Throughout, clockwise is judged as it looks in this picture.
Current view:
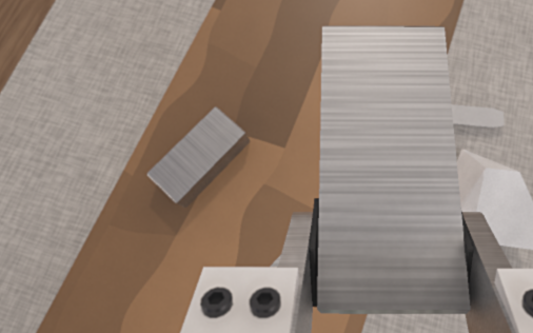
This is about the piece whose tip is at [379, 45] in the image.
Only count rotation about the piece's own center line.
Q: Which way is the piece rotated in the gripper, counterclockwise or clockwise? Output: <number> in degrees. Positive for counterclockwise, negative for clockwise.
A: -2
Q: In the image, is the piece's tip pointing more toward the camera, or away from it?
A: away
